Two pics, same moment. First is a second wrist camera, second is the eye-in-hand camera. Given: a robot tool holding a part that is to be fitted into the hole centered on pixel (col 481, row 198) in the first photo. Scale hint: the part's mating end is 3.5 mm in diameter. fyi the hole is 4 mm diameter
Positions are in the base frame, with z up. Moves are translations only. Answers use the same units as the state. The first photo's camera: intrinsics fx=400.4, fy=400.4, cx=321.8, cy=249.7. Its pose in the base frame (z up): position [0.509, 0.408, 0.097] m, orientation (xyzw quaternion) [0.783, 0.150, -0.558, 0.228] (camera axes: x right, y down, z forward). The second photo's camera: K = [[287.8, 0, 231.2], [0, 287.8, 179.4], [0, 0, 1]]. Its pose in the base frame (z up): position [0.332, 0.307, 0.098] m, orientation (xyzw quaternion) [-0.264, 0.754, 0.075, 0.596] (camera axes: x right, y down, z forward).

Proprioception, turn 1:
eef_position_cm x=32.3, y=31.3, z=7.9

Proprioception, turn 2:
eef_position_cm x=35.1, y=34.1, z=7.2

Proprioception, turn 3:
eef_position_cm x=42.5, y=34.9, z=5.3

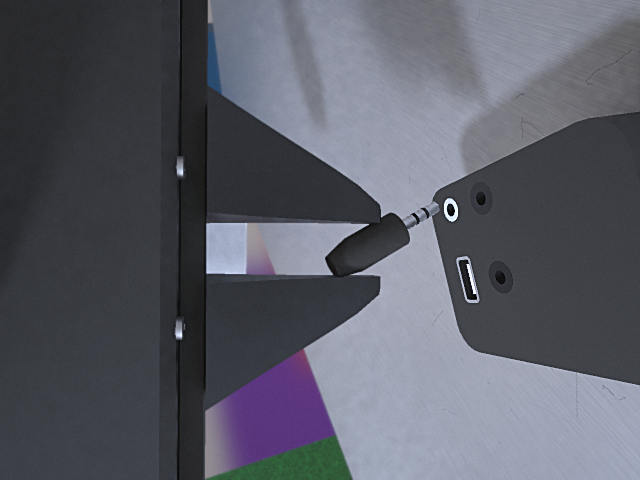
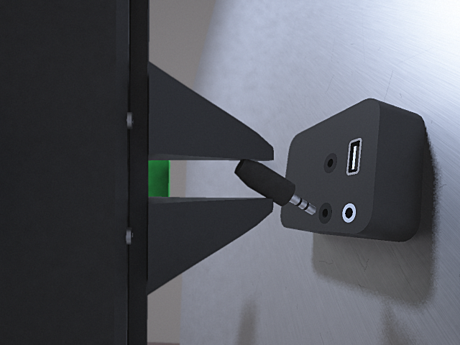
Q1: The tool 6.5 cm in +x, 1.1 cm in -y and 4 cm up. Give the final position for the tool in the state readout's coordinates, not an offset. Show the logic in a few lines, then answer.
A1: Now at x=42.5, y=34.9, z=5.3
Move by x=6.5, y=-1.1, z=4.0
x: 42.5 + 6.5 = 49.0
y: 34.9 - 1.1 = 33.8
z: 5.3 + 4.0 = 9.3
Answer: x=49.0, y=33.8, z=9.3
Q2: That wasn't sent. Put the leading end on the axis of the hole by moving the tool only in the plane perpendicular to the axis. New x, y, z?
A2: x=43.1, y=35.2, z=5.3
